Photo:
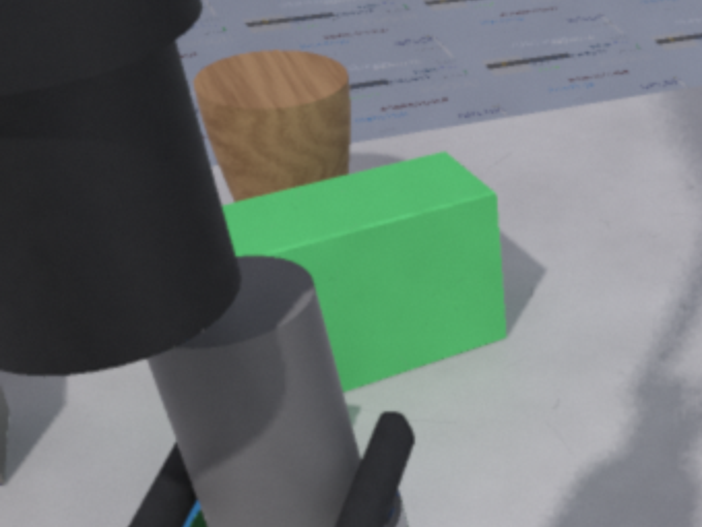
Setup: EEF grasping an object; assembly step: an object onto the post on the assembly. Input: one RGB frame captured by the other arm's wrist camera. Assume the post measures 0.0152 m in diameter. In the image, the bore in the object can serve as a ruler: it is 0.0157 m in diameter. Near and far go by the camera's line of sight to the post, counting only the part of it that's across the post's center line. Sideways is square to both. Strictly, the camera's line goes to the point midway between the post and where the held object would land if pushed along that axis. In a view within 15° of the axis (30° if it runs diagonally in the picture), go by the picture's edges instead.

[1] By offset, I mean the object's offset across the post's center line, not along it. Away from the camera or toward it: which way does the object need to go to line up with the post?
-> away

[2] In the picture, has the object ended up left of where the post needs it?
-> Yes
